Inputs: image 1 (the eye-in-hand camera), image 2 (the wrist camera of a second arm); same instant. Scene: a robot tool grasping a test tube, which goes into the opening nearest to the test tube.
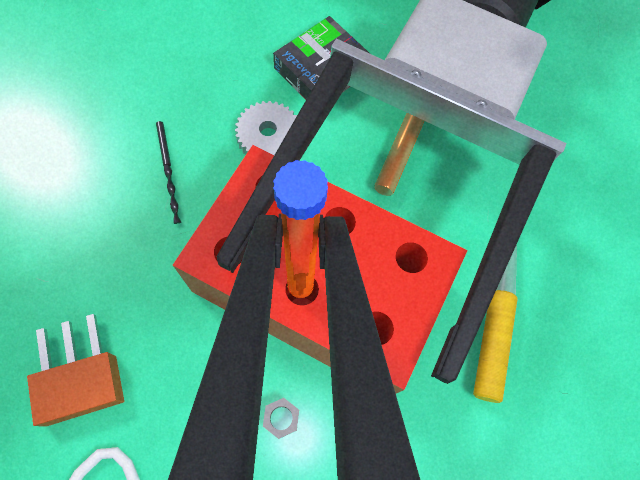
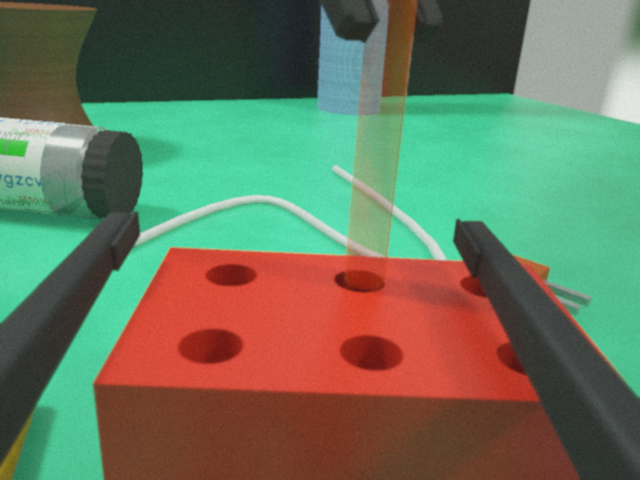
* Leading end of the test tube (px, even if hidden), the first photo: [300, 285]
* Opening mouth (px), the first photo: [302, 289]
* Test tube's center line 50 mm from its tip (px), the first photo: [300, 247]
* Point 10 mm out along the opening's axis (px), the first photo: [302, 282]
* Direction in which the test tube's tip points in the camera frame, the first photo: [-0.03, 0.35, 0.94]
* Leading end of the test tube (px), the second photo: [364, 281]
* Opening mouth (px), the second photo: [359, 280]
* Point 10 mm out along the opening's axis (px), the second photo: [362, 248]
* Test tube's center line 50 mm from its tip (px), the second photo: [382, 103]
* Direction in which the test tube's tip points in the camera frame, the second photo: [-0.06, 0.92, 0.38]
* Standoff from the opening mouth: 0 mm
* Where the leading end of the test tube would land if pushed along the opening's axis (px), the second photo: [364, 282]
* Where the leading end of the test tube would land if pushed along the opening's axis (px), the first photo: [300, 285]
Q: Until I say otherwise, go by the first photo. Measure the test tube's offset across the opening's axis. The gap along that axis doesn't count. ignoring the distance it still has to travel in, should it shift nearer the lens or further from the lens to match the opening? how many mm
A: nearer the lens, 1 mm
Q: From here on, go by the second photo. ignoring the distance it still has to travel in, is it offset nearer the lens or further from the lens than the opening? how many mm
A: nearer the lens, 1 mm
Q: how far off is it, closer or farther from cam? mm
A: closer, 1 mm
